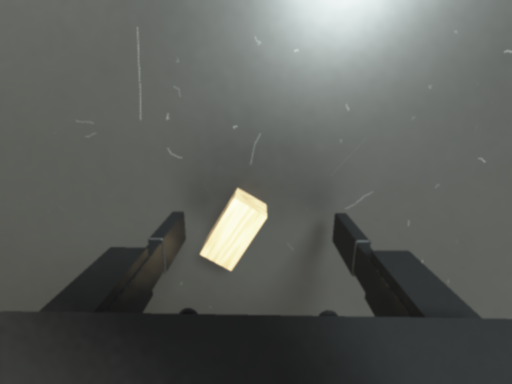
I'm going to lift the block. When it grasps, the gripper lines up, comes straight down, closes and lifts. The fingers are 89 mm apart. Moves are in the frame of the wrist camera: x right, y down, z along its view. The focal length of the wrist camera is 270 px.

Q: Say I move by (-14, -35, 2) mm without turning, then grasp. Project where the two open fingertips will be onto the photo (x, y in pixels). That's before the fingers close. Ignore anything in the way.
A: (163, 167) and (309, 169)

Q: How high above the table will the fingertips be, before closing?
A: 10 mm

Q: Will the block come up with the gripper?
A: No
